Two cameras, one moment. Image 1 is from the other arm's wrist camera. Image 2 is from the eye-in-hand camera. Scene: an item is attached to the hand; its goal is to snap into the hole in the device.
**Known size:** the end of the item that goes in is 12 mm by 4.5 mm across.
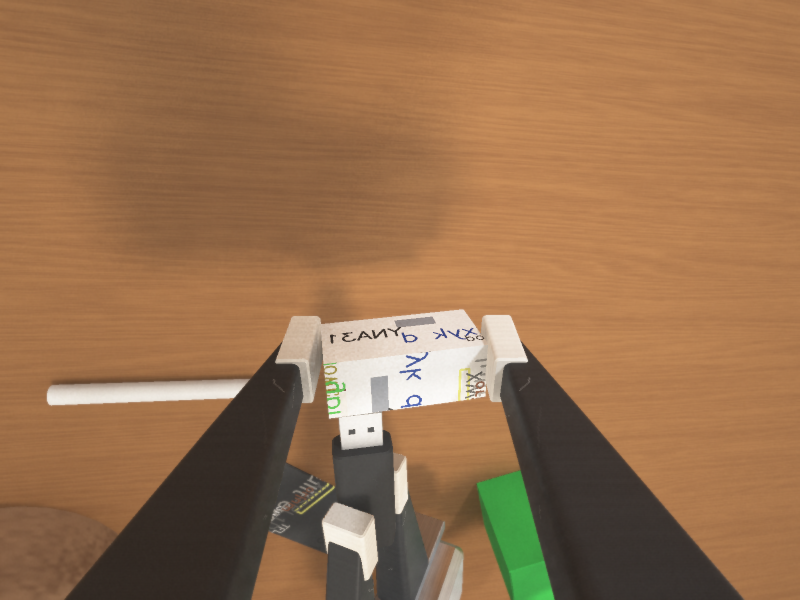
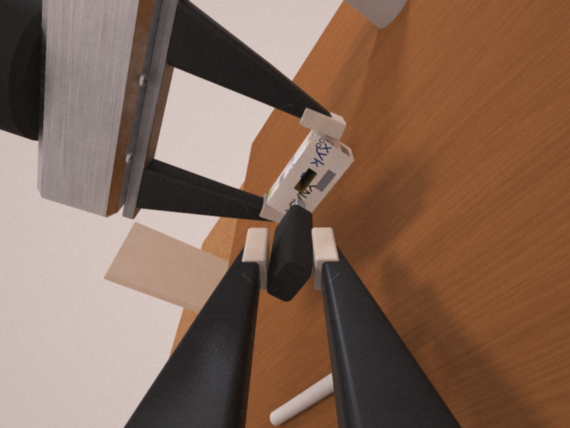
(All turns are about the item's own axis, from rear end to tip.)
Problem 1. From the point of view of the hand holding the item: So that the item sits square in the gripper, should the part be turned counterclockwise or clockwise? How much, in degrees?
32° counterclockwise
